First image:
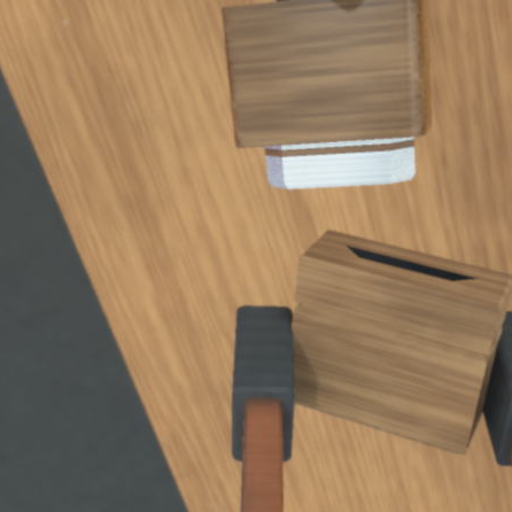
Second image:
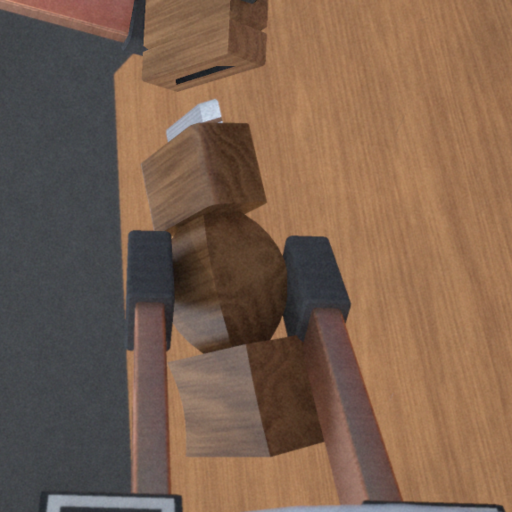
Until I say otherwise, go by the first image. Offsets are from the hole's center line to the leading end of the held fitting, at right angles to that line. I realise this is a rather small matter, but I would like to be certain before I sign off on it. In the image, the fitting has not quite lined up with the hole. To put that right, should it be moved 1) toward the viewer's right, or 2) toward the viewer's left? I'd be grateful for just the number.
1
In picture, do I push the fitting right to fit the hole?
Yes
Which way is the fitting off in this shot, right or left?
It's off to the left.
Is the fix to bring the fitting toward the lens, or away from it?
Away from the lens, 7.8 mm.
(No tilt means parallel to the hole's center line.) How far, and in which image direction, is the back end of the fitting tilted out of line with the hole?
11° to the left
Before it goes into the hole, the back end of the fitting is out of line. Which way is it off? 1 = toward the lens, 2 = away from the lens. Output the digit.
2
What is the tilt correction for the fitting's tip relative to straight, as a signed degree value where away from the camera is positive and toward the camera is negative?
+10°
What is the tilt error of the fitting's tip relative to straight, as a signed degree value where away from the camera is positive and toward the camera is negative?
-10°
